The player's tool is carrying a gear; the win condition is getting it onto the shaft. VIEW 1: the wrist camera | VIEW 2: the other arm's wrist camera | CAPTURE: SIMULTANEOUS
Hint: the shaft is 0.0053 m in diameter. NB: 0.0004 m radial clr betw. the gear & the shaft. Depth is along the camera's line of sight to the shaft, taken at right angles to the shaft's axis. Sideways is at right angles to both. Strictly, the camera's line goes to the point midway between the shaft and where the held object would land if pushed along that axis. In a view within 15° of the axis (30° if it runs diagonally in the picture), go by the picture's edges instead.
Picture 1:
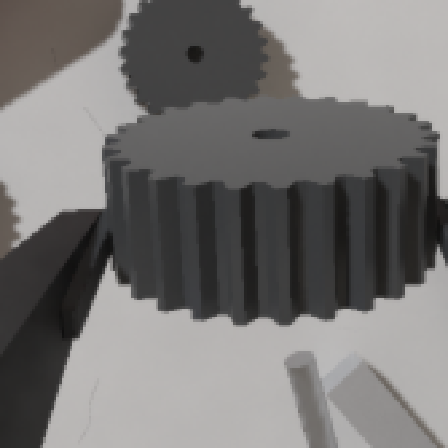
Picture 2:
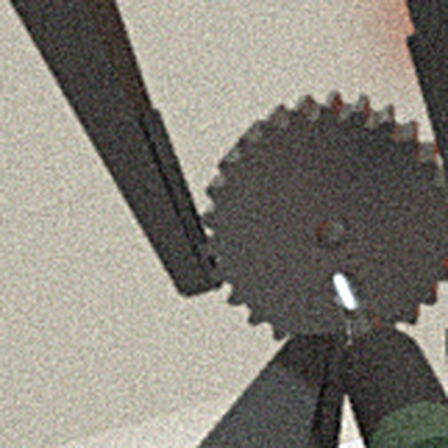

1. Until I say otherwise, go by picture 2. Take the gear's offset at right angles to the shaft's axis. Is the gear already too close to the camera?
Yes

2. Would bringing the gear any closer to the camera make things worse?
Yes

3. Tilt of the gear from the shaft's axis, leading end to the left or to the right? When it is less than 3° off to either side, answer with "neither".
Left
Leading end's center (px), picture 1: (274, 252)
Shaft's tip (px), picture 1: (299, 359)
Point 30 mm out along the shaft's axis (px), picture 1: (257, 201)
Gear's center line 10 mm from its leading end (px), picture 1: (272, 194)
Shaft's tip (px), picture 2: (345, 285)
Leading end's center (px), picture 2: (330, 235)
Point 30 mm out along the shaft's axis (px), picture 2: (327, 244)
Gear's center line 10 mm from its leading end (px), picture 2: (334, 221)
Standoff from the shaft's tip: 22.2 mm
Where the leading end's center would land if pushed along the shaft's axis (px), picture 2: (344, 264)
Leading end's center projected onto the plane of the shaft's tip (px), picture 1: (306, 369)
